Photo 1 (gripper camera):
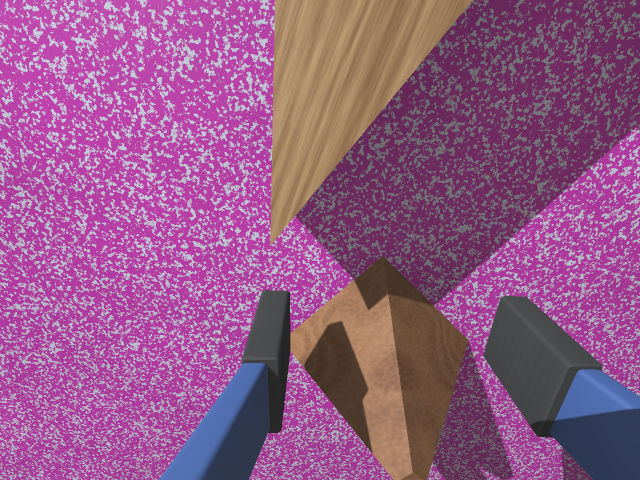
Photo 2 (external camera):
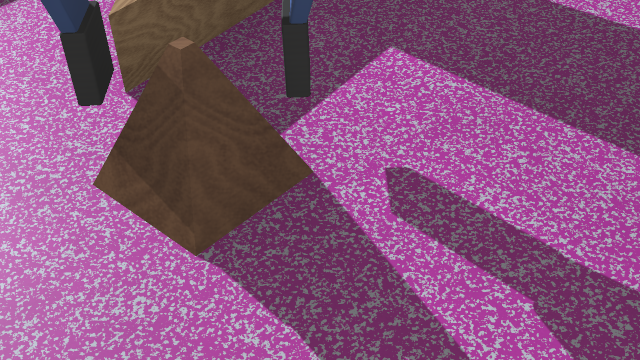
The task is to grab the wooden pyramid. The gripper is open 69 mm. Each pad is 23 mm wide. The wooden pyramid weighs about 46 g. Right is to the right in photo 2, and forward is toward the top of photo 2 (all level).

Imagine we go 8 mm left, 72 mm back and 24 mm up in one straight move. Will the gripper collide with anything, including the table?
No
